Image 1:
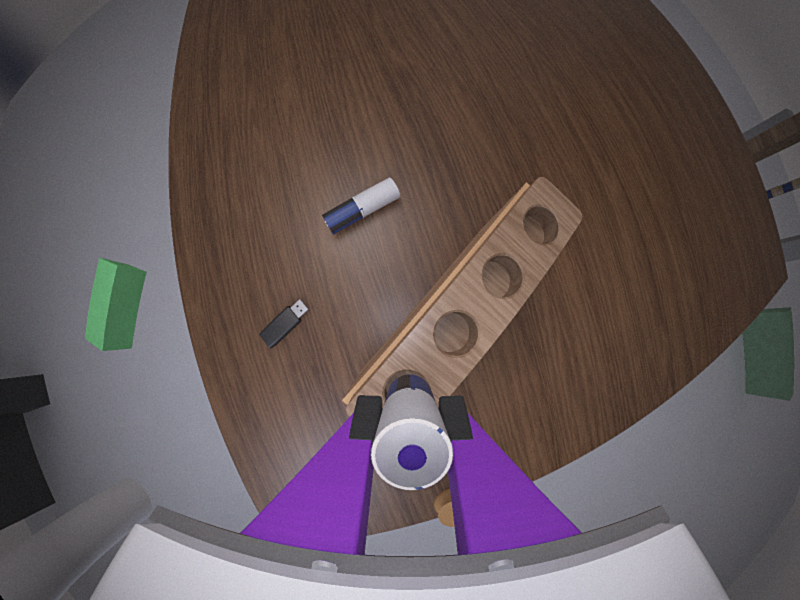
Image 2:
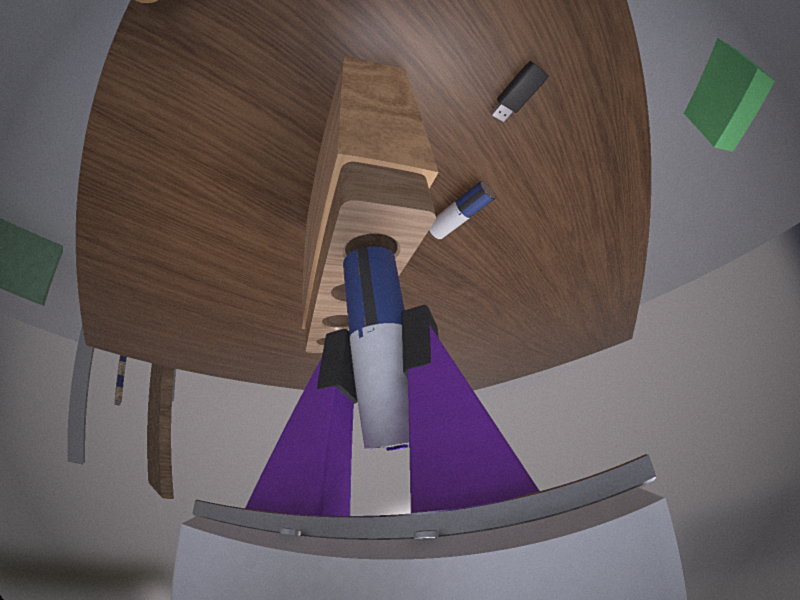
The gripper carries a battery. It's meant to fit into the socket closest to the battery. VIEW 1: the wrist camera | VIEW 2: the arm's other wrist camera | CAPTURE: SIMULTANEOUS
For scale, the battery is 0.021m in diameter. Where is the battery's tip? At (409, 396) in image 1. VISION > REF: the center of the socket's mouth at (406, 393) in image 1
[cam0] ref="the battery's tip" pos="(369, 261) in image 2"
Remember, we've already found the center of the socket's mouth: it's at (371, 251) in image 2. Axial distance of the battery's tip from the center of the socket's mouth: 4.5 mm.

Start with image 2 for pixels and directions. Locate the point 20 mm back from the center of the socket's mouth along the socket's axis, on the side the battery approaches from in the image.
(375, 295)
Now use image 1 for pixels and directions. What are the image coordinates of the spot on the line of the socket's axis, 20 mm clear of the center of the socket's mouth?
(408, 404)
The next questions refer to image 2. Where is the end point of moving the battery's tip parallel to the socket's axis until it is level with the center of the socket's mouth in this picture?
(368, 252)
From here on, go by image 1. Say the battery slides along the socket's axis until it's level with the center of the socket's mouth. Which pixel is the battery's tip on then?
(409, 393)
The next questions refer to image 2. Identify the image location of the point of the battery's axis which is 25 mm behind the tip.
(377, 319)
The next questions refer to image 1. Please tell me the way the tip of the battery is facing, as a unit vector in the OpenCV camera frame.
[0.00, 0.09, 1.00]
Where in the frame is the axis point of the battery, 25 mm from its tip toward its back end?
(410, 410)
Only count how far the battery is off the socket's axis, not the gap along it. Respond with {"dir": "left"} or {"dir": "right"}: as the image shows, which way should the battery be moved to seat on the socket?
{"dir": "left"}
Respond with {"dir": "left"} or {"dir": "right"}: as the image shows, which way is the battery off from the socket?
{"dir": "right"}
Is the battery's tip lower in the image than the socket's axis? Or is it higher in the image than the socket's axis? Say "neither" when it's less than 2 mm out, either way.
neither
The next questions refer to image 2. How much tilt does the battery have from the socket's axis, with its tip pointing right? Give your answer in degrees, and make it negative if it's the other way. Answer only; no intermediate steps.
-3
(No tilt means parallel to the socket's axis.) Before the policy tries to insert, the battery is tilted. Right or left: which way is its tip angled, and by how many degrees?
Left, 3 degrees
